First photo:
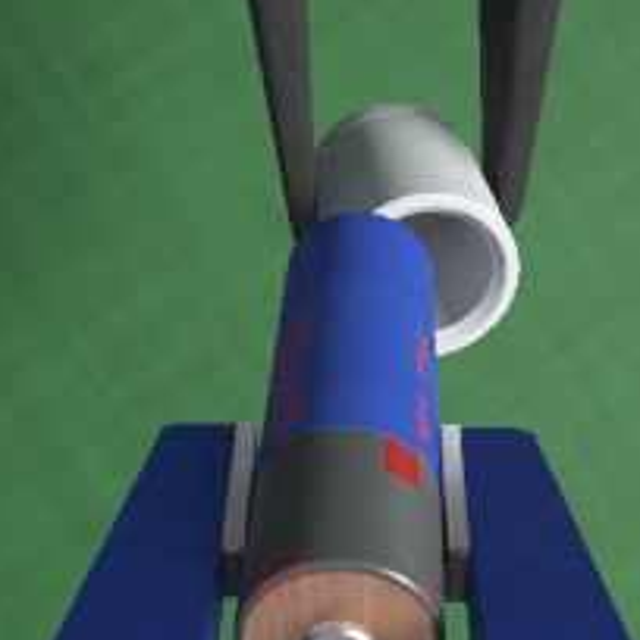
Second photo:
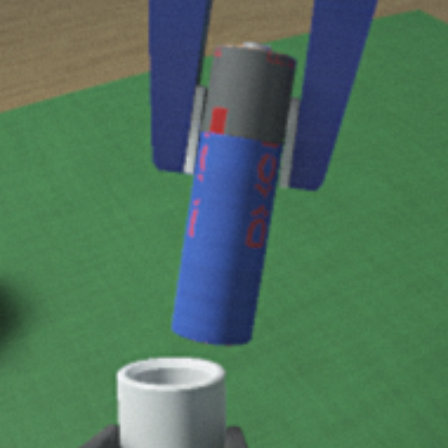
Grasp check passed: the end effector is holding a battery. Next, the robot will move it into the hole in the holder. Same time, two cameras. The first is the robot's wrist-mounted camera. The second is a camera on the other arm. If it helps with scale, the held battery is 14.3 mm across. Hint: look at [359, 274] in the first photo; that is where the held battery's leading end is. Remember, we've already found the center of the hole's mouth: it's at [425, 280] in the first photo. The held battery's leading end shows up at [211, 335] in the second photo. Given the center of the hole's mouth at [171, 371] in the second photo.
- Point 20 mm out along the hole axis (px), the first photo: [462, 386]
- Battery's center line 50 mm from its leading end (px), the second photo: [256, 52]
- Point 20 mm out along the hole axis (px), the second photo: [168, 266]
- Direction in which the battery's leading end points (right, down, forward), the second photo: [-0.16, 0.98, 0.15]
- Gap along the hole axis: 8.6 mm
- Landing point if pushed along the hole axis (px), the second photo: [212, 382]
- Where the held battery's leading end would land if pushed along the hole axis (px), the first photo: [348, 233]
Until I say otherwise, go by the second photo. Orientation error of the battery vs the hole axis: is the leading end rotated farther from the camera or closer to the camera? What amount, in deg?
Farther, 1°
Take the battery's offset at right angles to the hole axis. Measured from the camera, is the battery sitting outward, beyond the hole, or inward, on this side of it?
Inward
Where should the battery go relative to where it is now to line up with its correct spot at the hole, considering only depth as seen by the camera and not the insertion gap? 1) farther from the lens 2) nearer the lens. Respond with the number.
1
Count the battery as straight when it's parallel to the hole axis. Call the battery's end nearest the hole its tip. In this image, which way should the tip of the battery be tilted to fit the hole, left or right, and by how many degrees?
Right, 9 degrees
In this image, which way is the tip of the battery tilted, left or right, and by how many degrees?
Left, 9 degrees
